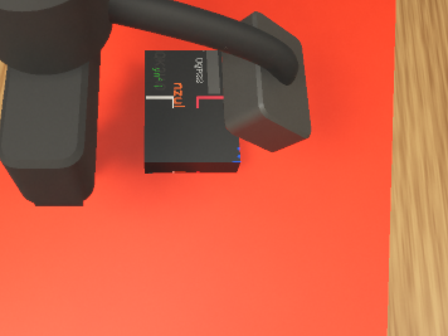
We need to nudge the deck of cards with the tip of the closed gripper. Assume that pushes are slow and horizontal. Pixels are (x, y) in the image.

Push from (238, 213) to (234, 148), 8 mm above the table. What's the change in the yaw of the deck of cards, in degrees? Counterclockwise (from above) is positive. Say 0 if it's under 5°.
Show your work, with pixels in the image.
In the image, it goes mostly up.
The center of mass is at (189, 110).
The push's line passes right of the center of mass.
Pushing up, right of the center of mass, turns it counterclockwise.
Answer: 18
